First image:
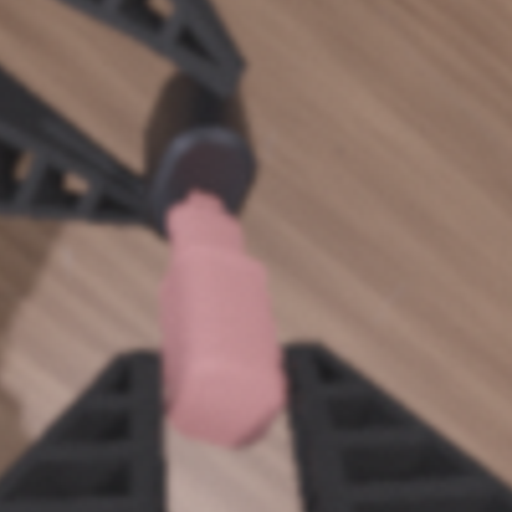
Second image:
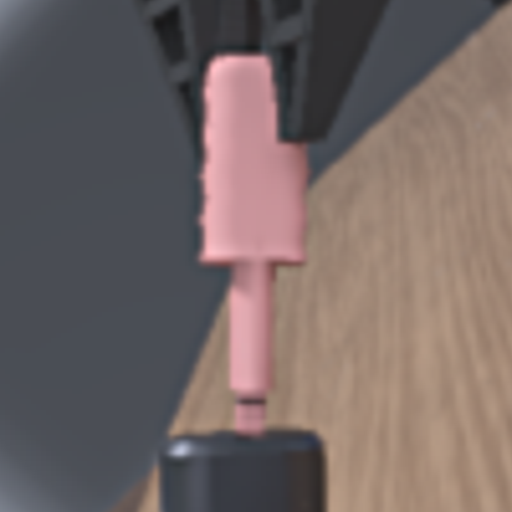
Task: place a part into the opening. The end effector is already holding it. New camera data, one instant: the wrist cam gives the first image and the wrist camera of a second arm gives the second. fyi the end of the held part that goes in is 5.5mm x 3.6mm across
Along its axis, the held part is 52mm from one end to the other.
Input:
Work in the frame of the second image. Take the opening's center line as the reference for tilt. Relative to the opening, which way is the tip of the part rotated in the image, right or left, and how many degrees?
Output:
Left, 4 degrees

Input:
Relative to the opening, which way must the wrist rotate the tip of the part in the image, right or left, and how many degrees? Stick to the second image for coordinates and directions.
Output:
Right, 4 degrees

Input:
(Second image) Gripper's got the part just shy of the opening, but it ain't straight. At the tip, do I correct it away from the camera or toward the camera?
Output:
Away

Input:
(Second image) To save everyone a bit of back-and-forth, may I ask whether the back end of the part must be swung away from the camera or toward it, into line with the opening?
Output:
Toward
